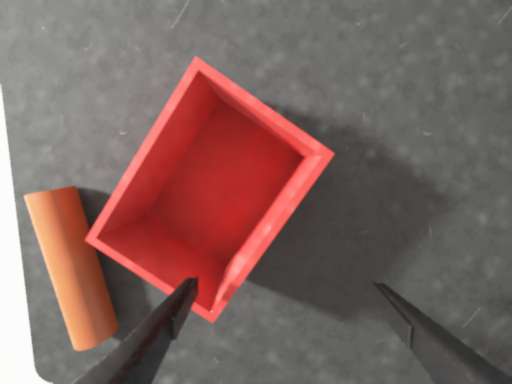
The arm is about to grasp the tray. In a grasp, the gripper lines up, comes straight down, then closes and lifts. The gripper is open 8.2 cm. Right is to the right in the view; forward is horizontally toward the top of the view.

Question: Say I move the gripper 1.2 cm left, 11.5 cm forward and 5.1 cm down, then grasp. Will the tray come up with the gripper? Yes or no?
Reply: No
